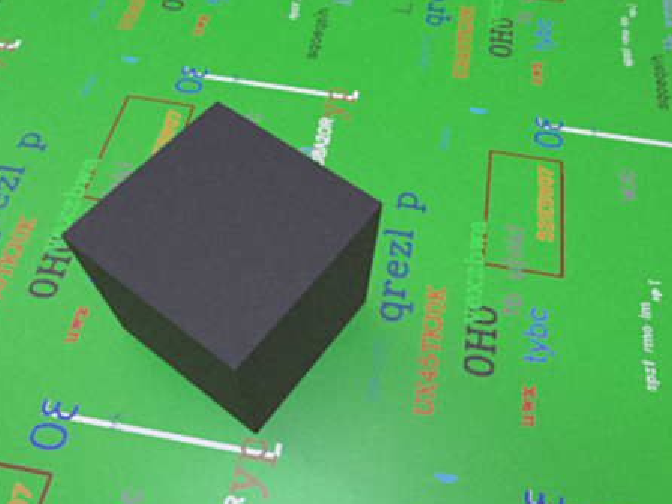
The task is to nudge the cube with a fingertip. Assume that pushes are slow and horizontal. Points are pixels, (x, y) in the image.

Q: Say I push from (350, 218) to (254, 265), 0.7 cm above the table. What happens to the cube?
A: It slides, and turns counterclockwise by about 10° (seen from above).
